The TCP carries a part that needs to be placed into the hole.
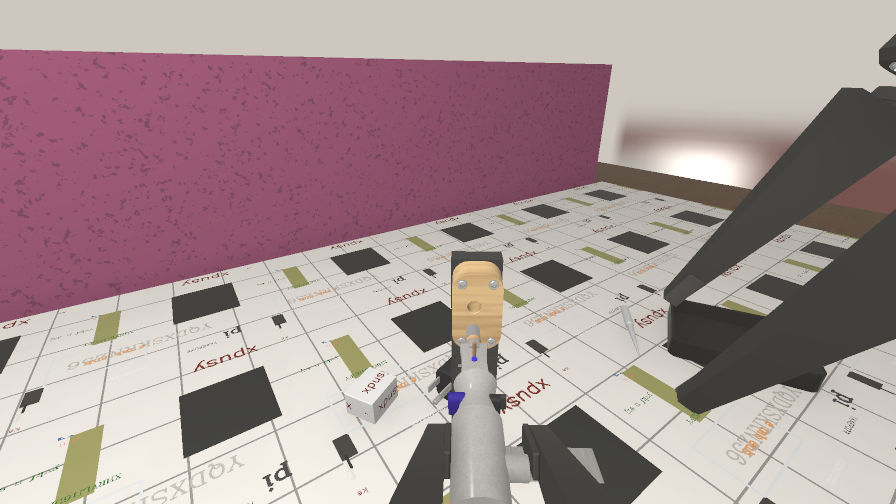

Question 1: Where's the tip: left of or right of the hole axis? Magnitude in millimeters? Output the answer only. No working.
Left, 1.4 mm
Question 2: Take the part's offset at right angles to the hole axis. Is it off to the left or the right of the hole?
left
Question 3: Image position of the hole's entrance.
x=474, y=307
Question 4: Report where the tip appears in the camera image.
x=472, y=329
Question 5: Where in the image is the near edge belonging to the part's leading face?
x=472, y=323
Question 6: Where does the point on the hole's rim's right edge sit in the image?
x=481, y=307
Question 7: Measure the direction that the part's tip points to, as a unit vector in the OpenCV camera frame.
[0.03, -0.41, 0.91]
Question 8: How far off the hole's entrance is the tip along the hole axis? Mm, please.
20.1 mm
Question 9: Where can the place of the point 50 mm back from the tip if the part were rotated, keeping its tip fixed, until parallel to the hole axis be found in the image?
x=476, y=409
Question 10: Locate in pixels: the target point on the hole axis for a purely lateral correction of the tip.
x=475, y=329
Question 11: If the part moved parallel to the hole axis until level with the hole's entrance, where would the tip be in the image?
x=471, y=307
